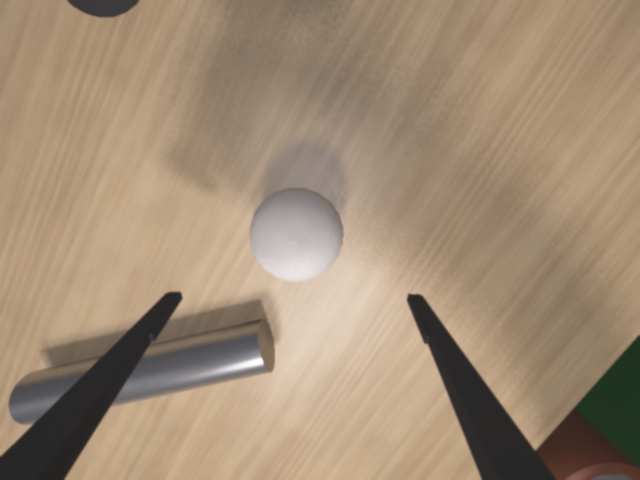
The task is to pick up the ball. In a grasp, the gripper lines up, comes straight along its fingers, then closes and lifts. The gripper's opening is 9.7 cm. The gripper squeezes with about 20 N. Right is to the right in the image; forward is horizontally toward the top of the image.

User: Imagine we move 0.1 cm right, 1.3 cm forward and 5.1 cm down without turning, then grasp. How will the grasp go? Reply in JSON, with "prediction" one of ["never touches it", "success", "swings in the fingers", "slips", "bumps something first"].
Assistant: {"prediction": "success"}

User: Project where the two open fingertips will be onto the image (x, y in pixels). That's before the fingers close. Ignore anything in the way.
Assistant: (222, 238) and (384, 240)

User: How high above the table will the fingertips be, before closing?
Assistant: 3.5 cm

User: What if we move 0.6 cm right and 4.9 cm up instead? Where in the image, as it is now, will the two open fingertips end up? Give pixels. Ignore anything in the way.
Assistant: (119, 369) and (485, 372)

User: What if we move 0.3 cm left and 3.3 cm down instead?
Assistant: (206, 269) and (384, 271)

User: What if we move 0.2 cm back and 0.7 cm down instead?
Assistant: (190, 293) and (401, 295)

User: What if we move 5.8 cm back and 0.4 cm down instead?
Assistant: (198, 402) and (396, 404)
